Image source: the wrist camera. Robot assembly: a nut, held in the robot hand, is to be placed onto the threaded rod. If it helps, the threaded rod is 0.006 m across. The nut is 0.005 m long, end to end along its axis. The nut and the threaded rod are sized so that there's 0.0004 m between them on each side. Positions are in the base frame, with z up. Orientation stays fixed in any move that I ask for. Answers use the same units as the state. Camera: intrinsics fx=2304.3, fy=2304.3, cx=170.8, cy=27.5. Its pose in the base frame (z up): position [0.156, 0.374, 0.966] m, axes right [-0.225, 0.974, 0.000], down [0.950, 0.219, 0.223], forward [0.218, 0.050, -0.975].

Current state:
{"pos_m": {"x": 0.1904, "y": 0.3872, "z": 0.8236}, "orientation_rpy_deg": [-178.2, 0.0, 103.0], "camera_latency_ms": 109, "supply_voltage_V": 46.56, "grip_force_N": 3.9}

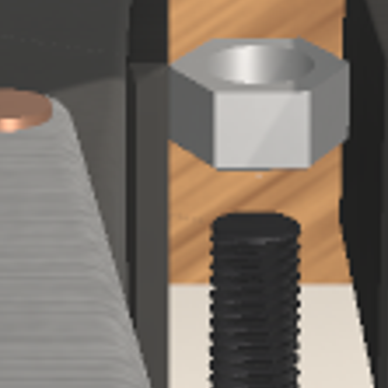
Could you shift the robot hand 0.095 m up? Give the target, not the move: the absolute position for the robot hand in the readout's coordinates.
{"x": 0.1904, "y": 0.3872, "z": 0.9186}
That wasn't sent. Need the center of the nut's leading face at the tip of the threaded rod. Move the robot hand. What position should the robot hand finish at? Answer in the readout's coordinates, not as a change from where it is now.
{"x": 0.1968, "y": 0.3887, "z": 0.8193}
